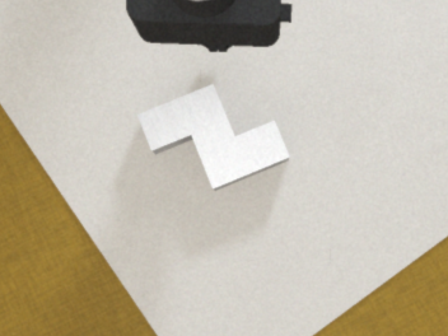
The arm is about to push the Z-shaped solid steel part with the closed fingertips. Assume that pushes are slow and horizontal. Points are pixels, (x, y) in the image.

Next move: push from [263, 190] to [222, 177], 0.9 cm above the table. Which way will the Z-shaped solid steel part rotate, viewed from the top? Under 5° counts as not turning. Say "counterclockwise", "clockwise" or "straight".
clockwise
